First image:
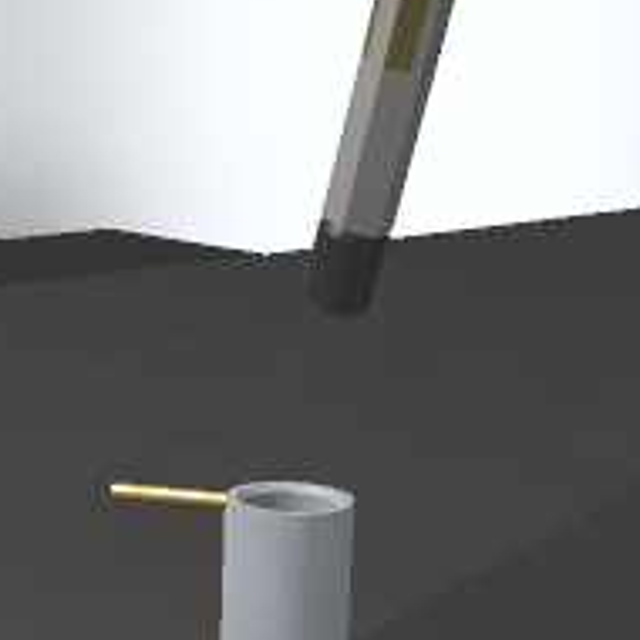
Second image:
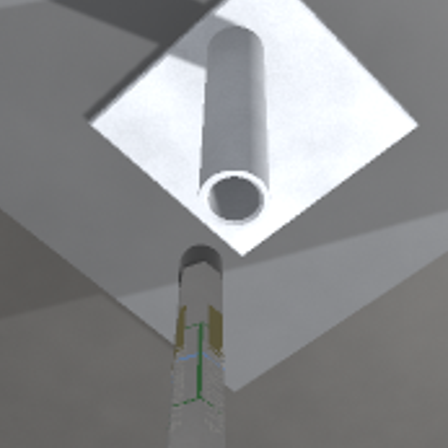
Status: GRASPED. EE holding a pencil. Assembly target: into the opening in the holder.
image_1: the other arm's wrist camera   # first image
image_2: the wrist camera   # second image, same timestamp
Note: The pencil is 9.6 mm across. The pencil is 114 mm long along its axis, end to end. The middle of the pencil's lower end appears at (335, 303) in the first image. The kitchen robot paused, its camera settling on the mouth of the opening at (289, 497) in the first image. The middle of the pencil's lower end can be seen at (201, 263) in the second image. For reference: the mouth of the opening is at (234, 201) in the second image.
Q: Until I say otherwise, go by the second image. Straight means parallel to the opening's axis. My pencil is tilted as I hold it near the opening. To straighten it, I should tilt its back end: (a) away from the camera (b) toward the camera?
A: a
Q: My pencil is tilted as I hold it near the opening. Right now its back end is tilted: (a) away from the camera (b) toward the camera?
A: b
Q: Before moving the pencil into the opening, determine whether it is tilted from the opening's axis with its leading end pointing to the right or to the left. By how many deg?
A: left, 1°
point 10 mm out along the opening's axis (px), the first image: (292, 424)
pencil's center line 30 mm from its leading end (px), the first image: (393, 82)
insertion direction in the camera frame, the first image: [-0.04, 0.93, 0.36]
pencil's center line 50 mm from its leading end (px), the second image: (197, 361)
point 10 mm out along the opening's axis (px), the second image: (233, 224)
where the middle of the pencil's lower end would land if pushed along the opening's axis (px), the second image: (204, 200)
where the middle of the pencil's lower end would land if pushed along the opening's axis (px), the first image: (326, 490)
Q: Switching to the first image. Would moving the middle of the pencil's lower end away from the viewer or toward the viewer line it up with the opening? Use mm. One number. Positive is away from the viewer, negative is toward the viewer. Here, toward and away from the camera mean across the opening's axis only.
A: -5
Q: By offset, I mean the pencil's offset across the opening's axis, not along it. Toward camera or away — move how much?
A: 5 mm toward the camera.
